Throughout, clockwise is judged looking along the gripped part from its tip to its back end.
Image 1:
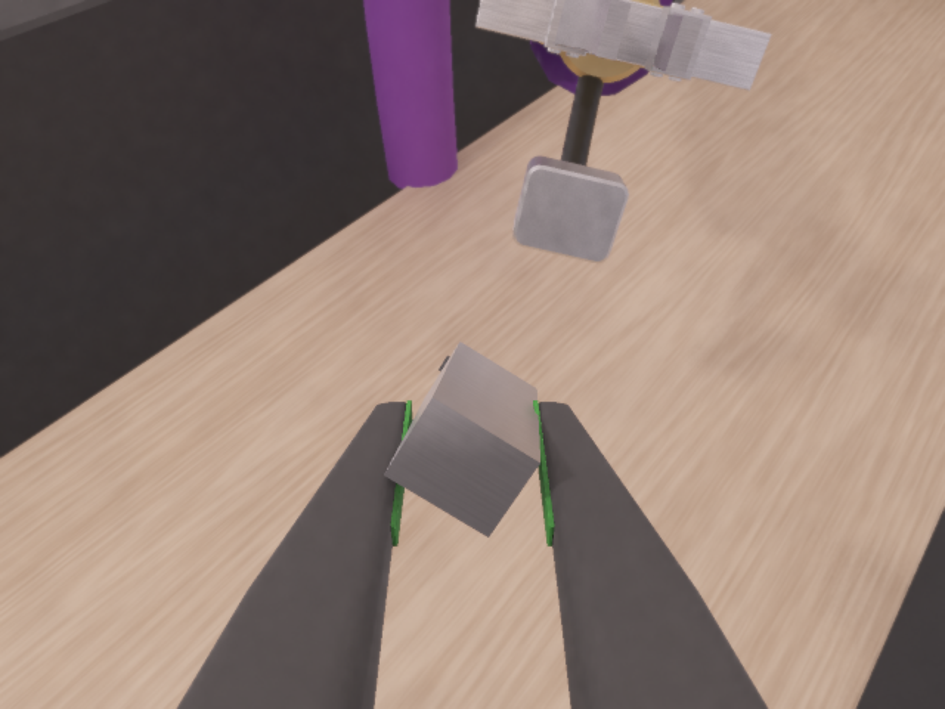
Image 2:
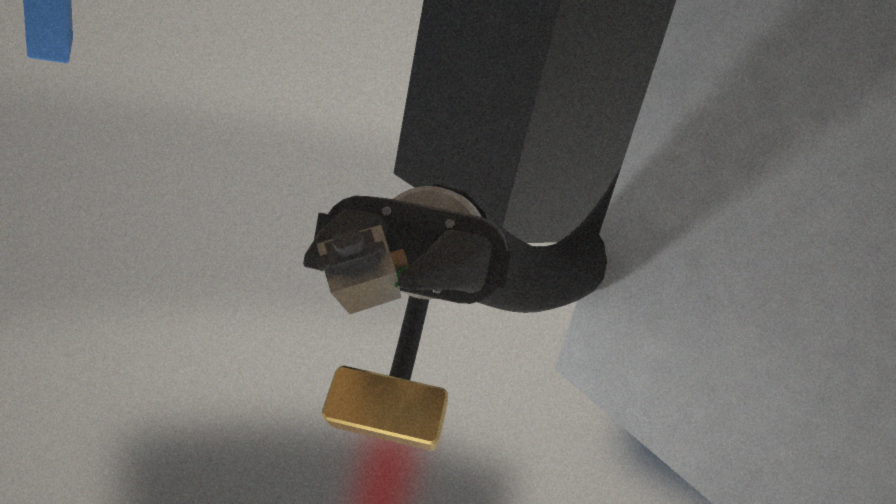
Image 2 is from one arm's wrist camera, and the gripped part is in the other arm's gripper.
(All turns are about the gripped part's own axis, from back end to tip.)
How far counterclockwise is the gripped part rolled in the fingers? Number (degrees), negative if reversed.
31
